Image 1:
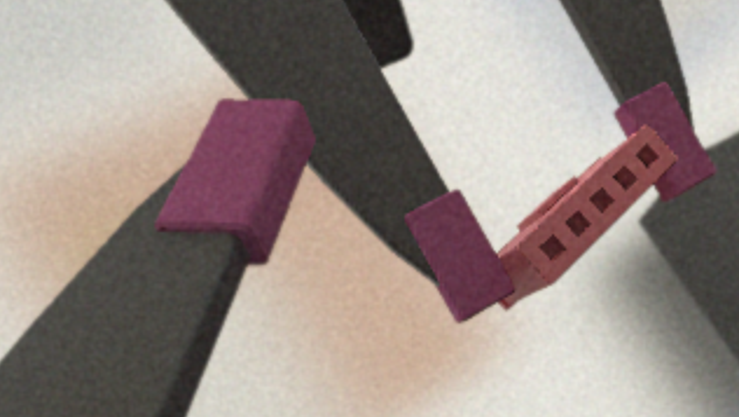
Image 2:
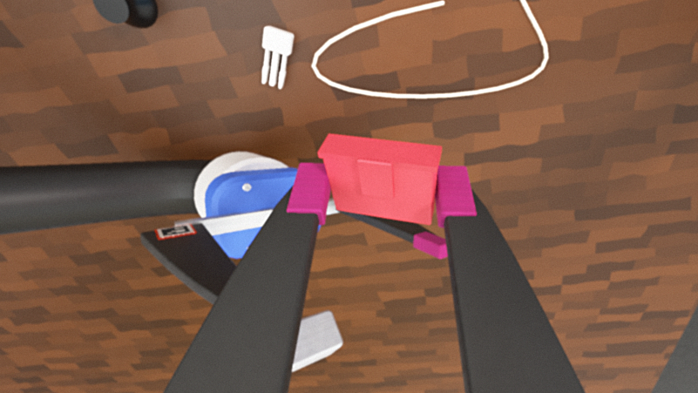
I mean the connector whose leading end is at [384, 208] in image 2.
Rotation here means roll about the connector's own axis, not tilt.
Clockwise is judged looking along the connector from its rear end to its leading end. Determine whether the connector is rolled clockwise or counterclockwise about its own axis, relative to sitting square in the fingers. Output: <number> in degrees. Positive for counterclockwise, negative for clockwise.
-13
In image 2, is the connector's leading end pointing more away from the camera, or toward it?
Away
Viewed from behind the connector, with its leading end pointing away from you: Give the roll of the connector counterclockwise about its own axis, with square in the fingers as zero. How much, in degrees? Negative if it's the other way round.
-13
